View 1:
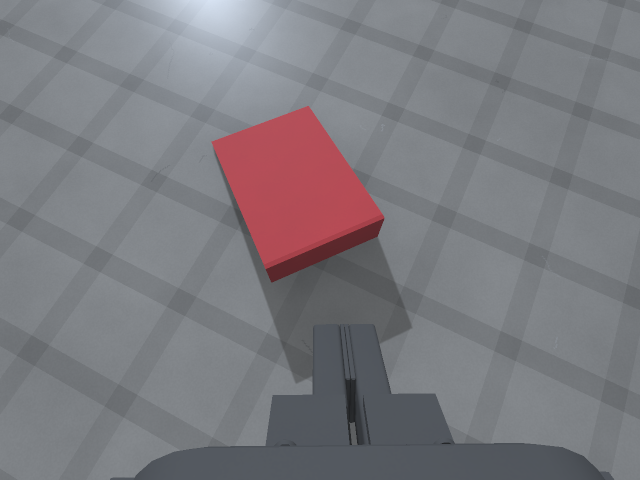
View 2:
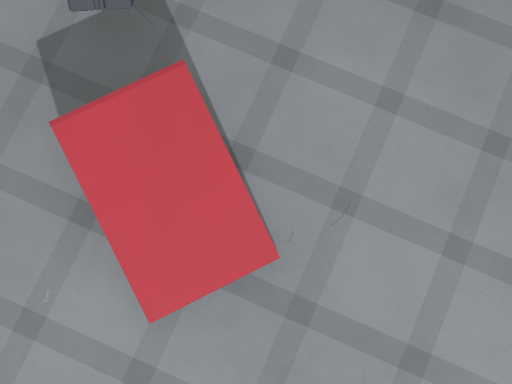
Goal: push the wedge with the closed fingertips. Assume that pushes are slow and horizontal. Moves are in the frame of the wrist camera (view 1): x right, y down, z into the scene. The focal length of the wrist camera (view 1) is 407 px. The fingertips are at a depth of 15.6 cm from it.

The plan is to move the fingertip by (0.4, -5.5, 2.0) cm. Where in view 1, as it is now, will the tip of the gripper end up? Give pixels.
(349, 205)

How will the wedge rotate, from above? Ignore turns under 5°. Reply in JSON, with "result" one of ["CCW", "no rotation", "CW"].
{"result": "CCW"}
